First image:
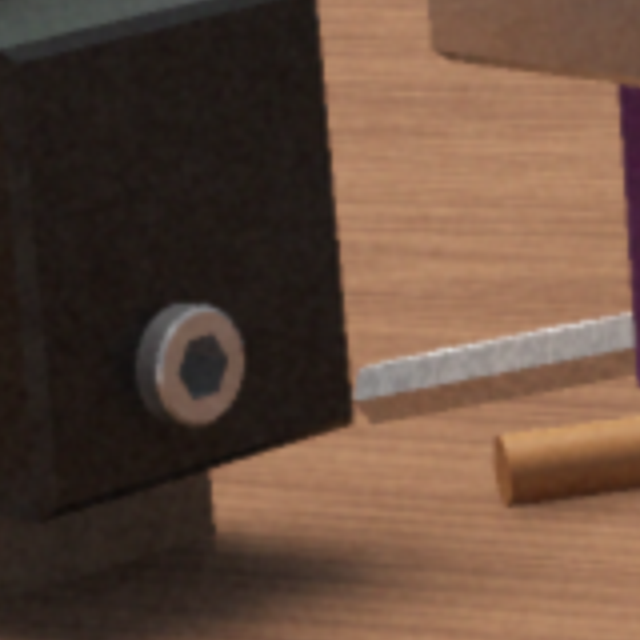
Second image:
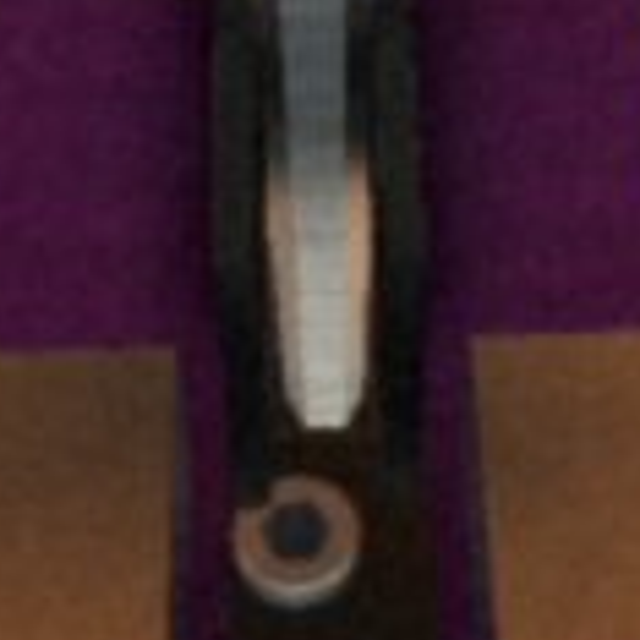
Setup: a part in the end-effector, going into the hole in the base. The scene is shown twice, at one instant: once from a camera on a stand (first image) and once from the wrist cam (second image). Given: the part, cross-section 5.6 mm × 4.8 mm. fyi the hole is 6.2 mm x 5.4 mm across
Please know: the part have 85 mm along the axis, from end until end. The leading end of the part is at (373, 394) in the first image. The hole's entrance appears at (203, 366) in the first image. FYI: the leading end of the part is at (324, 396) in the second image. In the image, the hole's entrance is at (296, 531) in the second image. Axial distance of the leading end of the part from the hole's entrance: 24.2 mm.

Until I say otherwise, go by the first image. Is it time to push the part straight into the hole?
Not yet. Swing the part's tail end 12.8° toward the bottom of the picture and 4.4° away from the viewer, pivoting on its tip. Move the part 3 mm away from the viewer. Then guide it straight in.
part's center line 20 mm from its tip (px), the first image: (534, 363)
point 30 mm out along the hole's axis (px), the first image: (445, 402)
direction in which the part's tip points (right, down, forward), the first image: [-0.65, 0.24, 0.72]
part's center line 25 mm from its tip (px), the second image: (321, 291)
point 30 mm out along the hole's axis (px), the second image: (285, 349)
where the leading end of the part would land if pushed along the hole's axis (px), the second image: (328, 538)
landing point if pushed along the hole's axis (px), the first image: (180, 365)
